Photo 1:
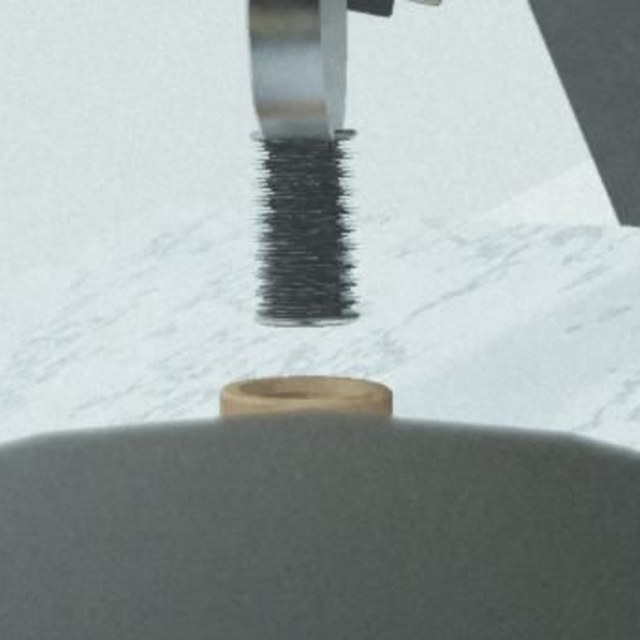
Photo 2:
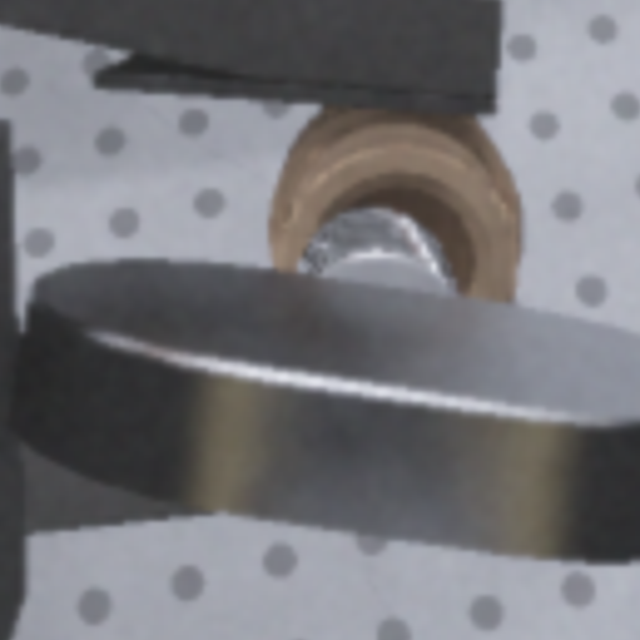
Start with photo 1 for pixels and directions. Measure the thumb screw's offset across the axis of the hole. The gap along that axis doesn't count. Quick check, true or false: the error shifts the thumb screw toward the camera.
True

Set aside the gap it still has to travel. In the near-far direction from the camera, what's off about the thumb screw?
It's too near the camera.

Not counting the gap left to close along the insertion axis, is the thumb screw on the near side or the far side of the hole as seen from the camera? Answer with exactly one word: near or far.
near
